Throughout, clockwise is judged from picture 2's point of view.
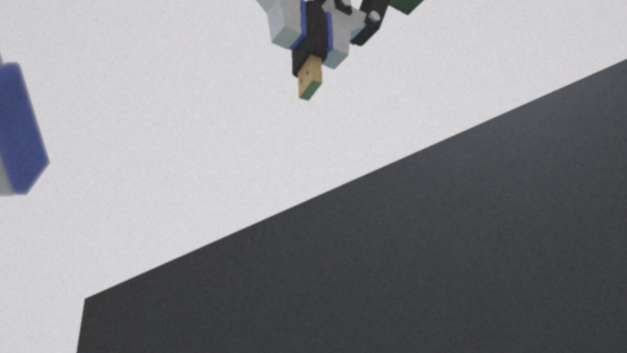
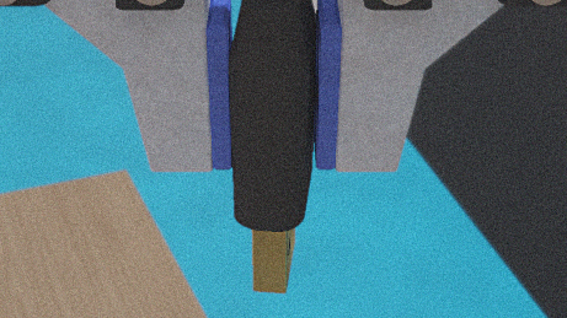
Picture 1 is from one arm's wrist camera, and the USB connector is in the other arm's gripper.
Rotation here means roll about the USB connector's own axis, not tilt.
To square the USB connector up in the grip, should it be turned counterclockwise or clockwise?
Counterclockwise
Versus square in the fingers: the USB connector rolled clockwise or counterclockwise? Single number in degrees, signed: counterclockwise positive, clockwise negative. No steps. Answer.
-7
